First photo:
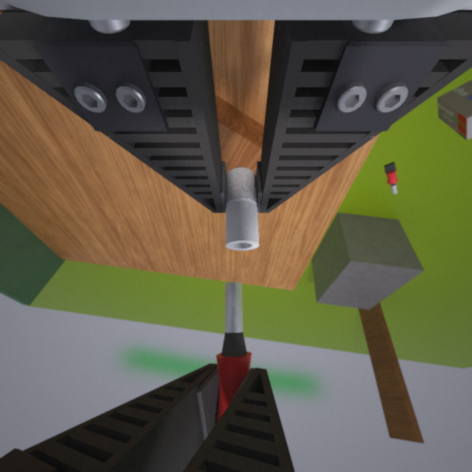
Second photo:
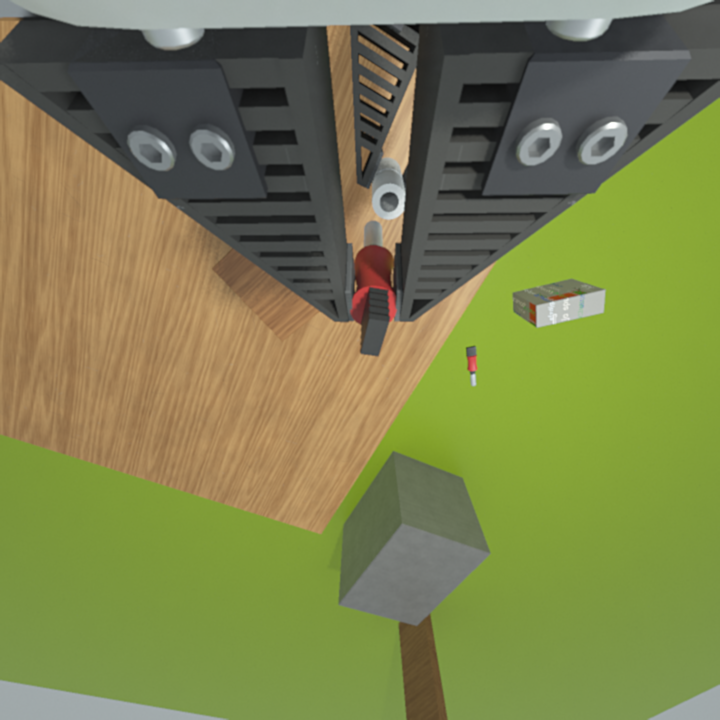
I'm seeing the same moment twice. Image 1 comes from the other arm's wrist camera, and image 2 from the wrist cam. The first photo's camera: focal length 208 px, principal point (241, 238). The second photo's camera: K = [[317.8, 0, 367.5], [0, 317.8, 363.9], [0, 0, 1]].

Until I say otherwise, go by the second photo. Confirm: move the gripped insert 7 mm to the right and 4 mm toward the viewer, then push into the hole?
Yes. It's already straight, so go ahead.

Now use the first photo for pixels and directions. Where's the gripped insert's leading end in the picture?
(233, 283)

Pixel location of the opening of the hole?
(242, 245)

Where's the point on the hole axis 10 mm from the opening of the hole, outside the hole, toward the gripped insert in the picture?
(243, 269)

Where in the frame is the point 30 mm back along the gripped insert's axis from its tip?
(234, 365)

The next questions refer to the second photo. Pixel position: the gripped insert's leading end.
(373, 229)

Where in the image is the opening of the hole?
(389, 202)

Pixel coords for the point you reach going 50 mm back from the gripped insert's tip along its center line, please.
(374, 311)

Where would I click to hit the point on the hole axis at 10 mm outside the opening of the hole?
(390, 212)

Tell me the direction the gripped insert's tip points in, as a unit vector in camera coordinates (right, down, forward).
[0.01, -0.74, 0.67]

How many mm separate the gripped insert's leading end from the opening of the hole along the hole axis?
14 mm

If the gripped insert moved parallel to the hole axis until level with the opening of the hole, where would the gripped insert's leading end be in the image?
(373, 213)

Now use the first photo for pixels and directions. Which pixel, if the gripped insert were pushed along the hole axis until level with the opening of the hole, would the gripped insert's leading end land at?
(233, 250)

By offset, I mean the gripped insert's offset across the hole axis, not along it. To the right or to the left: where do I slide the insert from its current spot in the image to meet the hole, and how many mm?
To the right, 4 mm

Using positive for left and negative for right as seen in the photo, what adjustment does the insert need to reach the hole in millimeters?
-4 mm
